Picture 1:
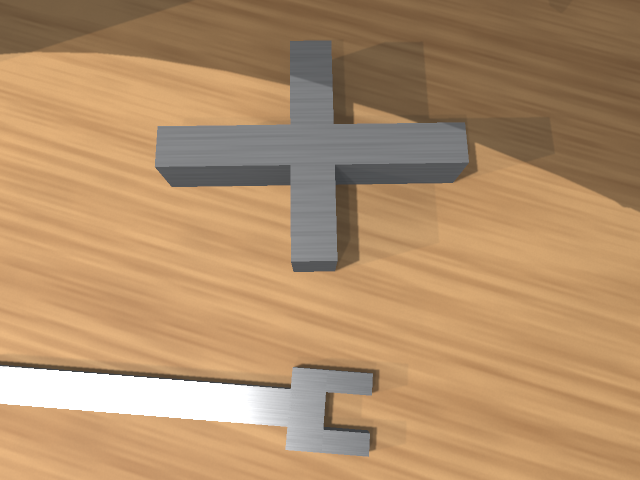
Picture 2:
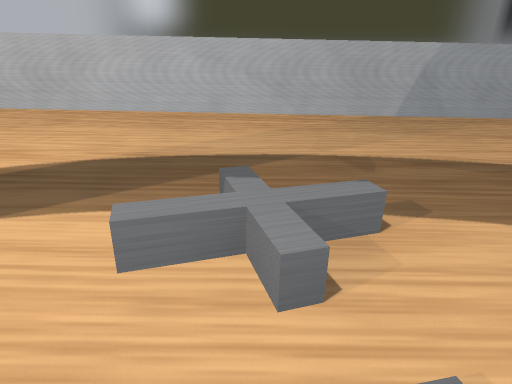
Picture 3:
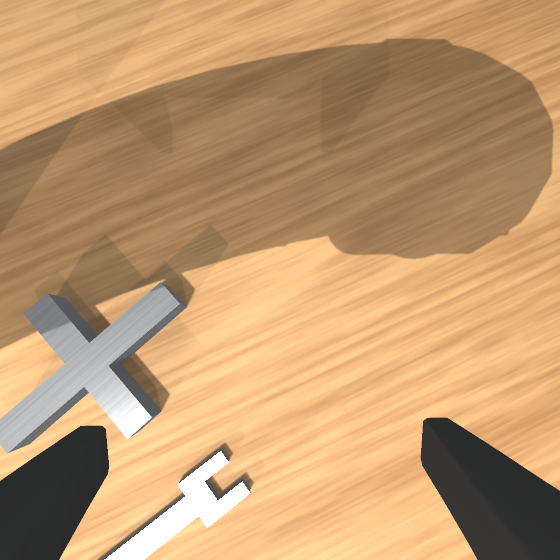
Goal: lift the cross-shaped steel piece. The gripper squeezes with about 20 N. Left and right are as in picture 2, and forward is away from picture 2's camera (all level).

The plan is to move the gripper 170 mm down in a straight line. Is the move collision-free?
Yes.
